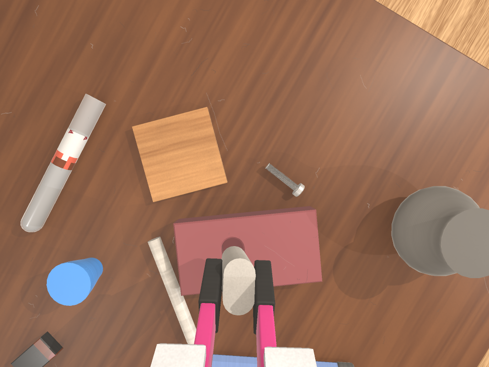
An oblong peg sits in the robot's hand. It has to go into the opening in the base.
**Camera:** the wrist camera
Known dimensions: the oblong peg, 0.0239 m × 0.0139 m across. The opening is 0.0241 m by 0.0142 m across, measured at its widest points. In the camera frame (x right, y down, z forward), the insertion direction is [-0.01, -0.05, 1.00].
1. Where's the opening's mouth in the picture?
(233, 256)
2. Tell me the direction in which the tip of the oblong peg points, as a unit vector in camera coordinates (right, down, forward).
[-0.10, 0.09, 0.99]
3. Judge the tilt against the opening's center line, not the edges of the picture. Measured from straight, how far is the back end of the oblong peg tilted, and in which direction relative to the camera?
8°, toward the camera
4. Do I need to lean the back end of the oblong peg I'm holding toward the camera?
No.
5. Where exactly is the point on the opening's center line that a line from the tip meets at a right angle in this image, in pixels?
(232, 269)
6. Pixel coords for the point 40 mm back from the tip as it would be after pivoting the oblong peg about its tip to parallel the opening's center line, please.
(231, 298)
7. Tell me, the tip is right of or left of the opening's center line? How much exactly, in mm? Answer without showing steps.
right, 1 mm
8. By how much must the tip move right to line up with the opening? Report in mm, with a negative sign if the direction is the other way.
-1
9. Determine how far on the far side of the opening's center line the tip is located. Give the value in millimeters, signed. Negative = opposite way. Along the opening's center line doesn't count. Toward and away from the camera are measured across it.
-1
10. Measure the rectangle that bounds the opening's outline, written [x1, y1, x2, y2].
[221, 238, 244, 274]
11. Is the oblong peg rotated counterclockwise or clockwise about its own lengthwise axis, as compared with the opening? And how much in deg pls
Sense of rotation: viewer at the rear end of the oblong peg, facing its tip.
clockwise, 8°
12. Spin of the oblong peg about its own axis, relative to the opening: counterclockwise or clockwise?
clockwise
